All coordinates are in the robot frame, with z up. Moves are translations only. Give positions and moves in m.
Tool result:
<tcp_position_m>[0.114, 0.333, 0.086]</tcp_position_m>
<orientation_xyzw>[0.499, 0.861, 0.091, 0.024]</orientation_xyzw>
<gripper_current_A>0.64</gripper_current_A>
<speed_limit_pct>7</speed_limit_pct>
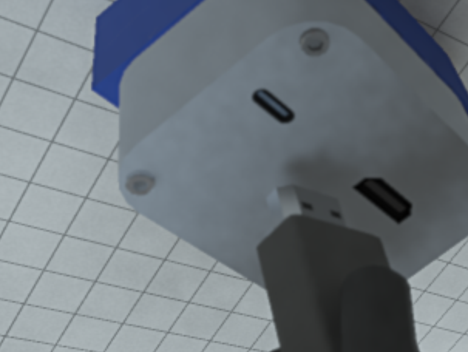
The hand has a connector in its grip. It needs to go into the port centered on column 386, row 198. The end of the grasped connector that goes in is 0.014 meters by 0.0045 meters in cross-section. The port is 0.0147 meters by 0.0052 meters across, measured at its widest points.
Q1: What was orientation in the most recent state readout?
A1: [0.499, 0.861, 0.091, 0.024]
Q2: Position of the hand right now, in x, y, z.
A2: [0.114, 0.333, 0.086]
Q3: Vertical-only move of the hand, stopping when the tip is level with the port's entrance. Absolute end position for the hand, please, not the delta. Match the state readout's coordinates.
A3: [0.114, 0.333, 0.078]
